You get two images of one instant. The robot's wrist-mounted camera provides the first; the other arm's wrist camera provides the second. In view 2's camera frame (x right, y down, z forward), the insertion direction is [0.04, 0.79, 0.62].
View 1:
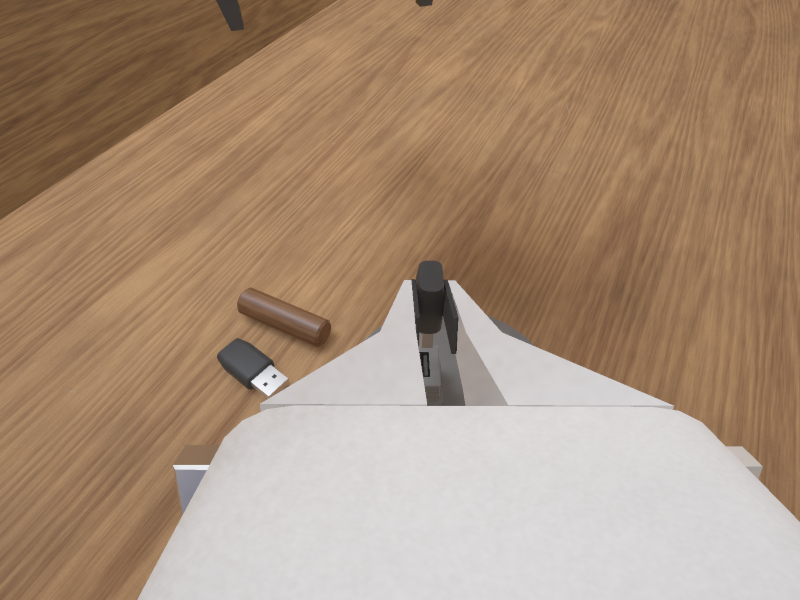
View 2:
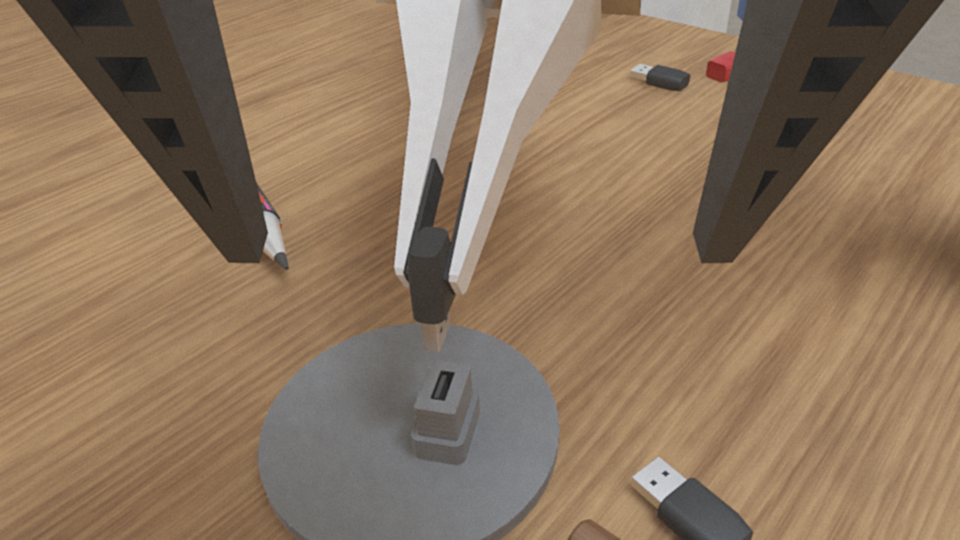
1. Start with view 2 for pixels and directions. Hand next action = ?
It's lined up and straight, so push it straight in.
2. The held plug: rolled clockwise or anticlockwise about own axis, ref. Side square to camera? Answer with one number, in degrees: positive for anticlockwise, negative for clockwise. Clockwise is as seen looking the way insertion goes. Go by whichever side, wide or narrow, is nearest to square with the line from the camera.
-20.3
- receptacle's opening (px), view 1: (423,364)
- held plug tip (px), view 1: (426,335)
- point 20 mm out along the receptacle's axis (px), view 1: (426,335)
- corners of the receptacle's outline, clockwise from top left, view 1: (417,352), (428,352), (430,377), (418,377)
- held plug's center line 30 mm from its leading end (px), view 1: (430,284)
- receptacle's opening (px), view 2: (442,385)
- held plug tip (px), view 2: (437,337)
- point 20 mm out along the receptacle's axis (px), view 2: (437,338)
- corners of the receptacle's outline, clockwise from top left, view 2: (440,370), (455,372), (444,401), (429,398)
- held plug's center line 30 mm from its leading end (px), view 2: (430,254)
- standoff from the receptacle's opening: 0.0202 m
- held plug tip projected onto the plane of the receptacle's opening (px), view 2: (442,385)
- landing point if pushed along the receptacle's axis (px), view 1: (423,364)
